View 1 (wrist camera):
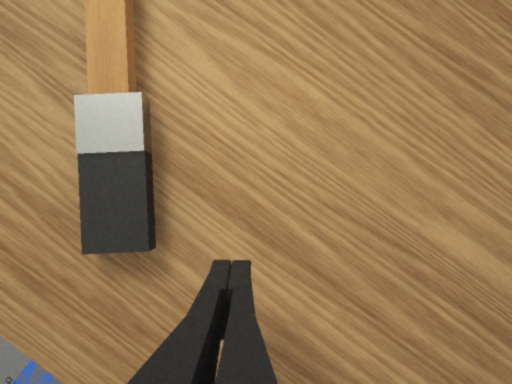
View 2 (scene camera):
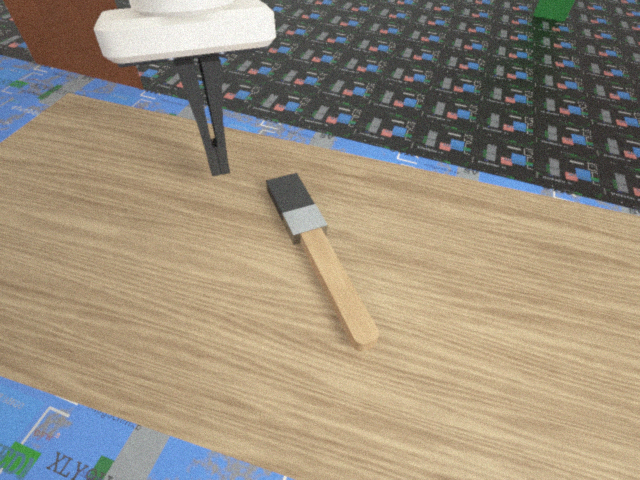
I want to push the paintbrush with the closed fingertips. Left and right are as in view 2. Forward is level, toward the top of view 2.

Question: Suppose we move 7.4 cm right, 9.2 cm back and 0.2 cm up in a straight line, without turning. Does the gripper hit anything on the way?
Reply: No
